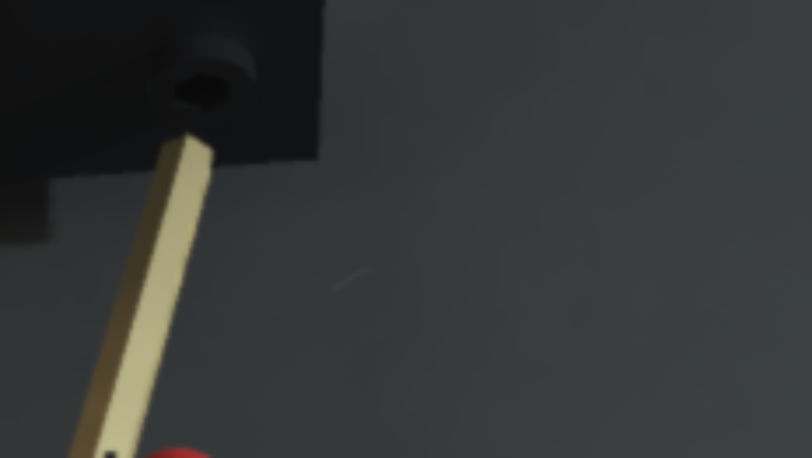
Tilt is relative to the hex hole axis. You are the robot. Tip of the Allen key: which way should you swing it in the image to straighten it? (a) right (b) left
b
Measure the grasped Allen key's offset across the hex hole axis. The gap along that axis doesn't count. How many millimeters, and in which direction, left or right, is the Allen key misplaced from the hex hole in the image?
2.0 mm, left
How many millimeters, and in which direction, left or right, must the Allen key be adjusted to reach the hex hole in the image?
2.0 mm, right
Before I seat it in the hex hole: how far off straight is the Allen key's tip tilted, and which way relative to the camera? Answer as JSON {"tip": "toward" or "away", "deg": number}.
{"tip": "away", "deg": 19}
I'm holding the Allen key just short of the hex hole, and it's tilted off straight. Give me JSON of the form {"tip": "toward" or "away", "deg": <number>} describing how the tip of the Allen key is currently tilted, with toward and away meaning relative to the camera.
{"tip": "away", "deg": 19}
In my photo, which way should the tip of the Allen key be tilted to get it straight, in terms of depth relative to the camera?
Toward the camera
